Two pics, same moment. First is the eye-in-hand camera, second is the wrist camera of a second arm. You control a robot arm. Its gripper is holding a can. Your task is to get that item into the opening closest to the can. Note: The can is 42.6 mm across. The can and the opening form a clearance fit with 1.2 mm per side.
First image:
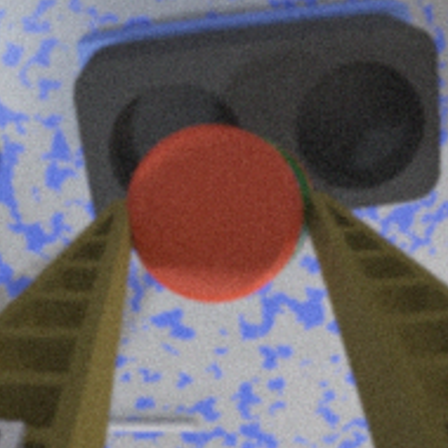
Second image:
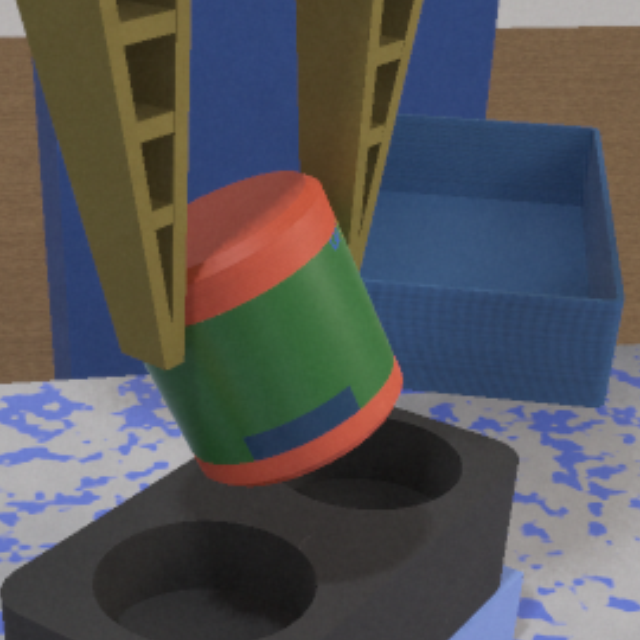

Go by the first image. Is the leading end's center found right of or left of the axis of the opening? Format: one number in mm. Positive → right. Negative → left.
+18
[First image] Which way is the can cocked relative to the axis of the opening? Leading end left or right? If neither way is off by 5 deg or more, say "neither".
right
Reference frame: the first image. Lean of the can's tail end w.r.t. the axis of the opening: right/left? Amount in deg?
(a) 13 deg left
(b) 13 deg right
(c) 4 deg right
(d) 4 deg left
a
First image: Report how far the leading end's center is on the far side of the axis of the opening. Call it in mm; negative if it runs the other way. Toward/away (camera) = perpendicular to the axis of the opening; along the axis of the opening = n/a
+10
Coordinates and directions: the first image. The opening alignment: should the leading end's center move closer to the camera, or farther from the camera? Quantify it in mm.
closer, 10 mm
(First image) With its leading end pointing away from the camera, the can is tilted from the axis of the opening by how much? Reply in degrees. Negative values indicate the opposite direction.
+22
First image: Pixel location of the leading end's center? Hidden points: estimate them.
(243, 207)
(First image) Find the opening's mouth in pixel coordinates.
(176, 150)
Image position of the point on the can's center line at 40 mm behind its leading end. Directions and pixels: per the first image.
(211, 214)
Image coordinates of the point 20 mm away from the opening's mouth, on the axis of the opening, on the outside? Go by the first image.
(177, 171)
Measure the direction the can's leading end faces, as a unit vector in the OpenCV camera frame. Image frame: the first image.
[0.22, 0.06, 0.97]
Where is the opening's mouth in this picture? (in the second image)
(205, 579)
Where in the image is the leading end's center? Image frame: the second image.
(303, 426)
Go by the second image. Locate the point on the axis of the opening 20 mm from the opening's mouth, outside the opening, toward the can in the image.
(205, 493)
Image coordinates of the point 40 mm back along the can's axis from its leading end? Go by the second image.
(214, 242)
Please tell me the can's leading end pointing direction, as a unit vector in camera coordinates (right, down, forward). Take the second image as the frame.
[0.41, 0.77, 0.49]
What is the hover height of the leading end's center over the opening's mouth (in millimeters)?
30 mm
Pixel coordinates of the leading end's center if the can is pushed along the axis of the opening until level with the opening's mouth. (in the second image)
(297, 557)
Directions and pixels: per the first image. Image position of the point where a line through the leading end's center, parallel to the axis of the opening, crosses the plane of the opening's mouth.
(234, 172)
